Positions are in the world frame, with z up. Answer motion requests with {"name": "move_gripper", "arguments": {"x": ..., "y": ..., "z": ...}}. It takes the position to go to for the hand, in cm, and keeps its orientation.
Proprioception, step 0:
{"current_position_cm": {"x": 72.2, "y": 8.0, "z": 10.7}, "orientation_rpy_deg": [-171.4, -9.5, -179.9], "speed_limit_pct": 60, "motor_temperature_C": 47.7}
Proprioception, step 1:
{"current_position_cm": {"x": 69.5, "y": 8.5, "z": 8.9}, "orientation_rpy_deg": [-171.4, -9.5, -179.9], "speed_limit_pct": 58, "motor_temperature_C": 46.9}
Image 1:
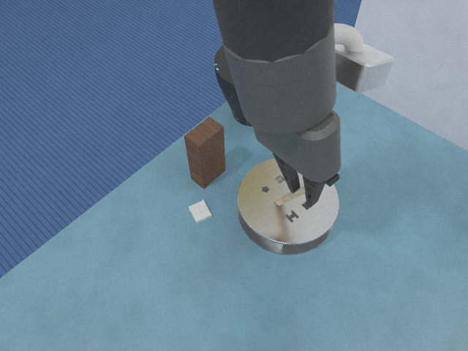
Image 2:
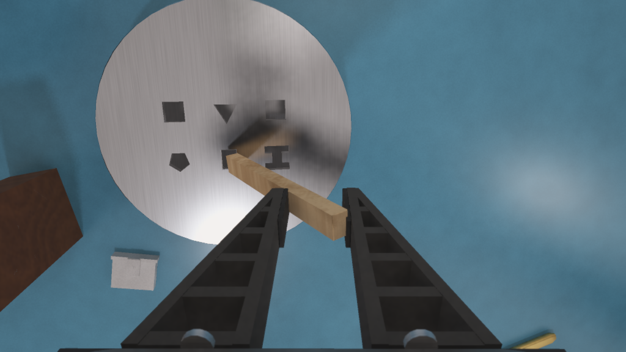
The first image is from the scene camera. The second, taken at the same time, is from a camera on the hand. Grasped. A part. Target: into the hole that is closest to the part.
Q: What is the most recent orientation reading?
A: [-171.4, -9.5, -179.9]

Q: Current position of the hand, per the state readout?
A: {"x": 69.5, "y": 8.5, "z": 8.9}

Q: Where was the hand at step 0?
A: {"x": 72.2, "y": 8.0, "z": 10.7}
